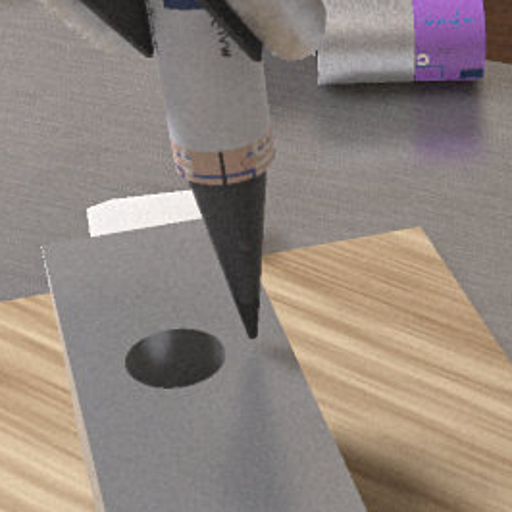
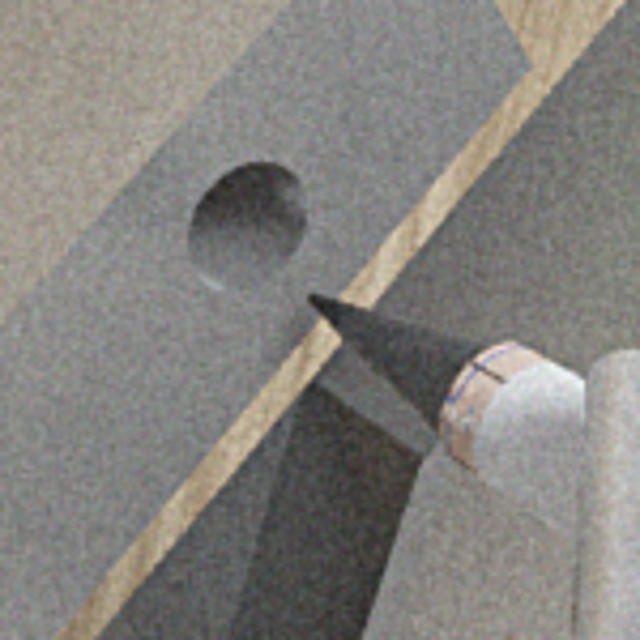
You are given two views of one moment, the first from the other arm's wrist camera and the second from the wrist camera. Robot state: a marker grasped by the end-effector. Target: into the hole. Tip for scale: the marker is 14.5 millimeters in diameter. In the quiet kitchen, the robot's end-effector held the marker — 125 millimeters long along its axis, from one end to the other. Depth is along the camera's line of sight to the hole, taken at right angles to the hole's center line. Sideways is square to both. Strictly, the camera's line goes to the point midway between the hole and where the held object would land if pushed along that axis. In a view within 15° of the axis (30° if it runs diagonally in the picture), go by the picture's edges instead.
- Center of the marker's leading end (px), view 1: [252, 336]
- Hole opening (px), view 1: [175, 357]
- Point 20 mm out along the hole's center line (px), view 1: [161, 251]
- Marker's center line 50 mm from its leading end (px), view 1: [206, 43]
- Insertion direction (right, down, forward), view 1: [-0.02, 0.80, 0.61]
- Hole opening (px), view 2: [250, 227]
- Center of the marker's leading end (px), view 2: [311, 297]
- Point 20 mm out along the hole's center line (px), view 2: [362, 300]
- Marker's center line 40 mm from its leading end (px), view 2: [545, 438]
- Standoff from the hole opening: 0.0019 m
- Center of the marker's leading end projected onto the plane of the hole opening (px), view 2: [301, 291]
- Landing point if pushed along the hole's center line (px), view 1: [253, 346]

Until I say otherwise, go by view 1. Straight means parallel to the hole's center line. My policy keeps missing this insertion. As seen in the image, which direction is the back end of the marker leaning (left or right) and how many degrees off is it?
Left, 3.0 degrees

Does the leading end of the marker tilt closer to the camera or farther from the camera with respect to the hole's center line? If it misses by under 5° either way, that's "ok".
ok

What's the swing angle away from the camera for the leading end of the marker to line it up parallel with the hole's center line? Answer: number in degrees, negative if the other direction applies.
1.1

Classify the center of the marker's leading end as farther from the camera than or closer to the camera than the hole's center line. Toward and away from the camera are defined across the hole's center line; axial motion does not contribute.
Farther

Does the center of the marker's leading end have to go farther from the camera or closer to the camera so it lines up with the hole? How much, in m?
Closer, 0.0008 m
